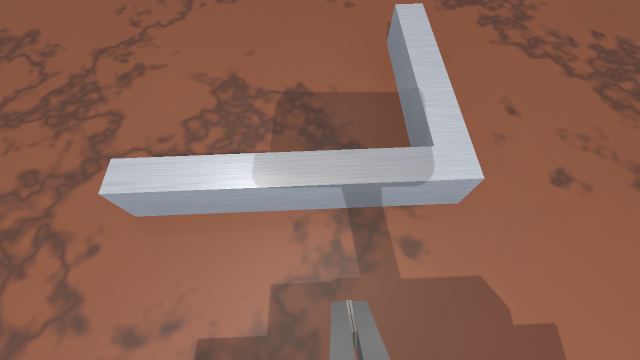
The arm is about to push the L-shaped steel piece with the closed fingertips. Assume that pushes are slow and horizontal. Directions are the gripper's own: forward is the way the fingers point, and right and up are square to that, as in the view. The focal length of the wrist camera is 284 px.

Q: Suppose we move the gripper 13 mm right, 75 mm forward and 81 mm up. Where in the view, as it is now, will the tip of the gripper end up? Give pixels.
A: (355, 91)

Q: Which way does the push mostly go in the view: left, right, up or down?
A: up

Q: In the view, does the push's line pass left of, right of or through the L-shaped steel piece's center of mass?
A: Through it

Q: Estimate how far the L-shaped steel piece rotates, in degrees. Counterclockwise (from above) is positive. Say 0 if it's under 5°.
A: 0

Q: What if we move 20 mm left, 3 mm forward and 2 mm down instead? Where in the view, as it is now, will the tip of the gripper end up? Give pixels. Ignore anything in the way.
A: (296, 308)

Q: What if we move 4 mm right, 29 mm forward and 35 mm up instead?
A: (348, 196)
